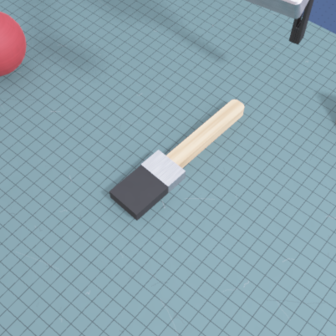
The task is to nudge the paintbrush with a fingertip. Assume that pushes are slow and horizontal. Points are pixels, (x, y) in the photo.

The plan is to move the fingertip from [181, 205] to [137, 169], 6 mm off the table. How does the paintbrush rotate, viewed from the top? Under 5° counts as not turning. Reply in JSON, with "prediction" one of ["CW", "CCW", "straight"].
{"prediction": "CW"}
